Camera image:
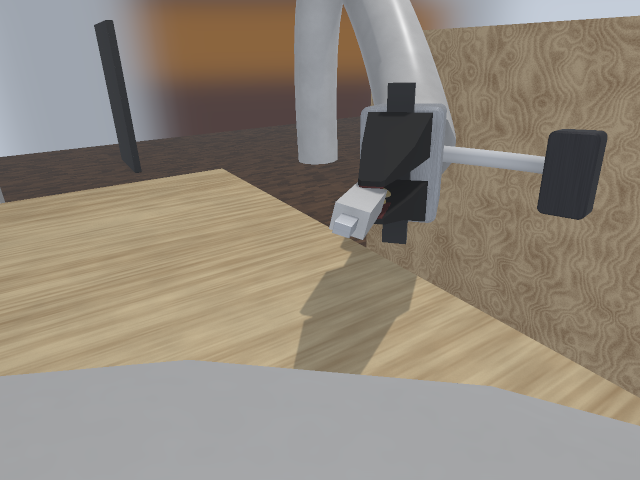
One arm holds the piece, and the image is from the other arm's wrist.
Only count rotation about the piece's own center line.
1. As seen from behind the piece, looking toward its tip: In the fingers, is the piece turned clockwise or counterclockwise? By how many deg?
counterclockwise, 14°
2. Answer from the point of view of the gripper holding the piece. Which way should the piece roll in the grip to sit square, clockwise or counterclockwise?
clockwise
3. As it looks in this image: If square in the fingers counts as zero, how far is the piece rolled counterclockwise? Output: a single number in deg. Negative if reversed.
-14
